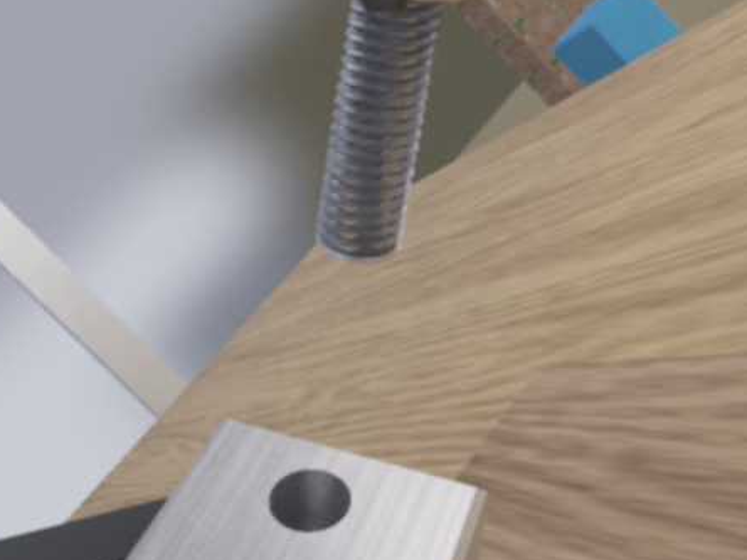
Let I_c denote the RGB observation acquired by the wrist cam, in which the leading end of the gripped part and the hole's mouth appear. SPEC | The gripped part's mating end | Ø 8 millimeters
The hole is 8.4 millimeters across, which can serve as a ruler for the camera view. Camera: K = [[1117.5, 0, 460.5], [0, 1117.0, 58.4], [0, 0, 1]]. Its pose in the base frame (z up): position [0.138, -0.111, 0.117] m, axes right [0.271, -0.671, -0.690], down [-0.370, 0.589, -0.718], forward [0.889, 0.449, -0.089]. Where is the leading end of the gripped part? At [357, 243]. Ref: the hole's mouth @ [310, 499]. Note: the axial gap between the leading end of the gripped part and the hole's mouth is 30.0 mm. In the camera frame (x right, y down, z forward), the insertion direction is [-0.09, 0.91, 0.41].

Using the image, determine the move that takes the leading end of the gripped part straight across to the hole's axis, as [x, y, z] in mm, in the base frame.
[-2.5, 1.6, 2.0]
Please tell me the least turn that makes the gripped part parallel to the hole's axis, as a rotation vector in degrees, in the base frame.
[-4, -3, -4]
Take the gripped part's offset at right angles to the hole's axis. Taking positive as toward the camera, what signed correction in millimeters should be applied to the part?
+1 mm
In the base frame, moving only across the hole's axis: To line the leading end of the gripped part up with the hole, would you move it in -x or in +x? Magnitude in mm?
2 mm -x
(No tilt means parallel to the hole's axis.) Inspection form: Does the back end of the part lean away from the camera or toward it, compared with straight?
The back end leans 3° away from the camera.
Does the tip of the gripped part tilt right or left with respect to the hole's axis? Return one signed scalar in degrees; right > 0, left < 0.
-5
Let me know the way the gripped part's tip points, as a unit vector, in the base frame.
[-0.08, 0.81, -0.57]
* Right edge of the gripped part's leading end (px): [398, 247]
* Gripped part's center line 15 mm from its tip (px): [381, 94]
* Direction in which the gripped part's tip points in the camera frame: [-0.17, 0.92, 0.34]
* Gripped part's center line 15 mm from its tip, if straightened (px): [365, 96]
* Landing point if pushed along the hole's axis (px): [342, 489]
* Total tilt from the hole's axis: 6 deg
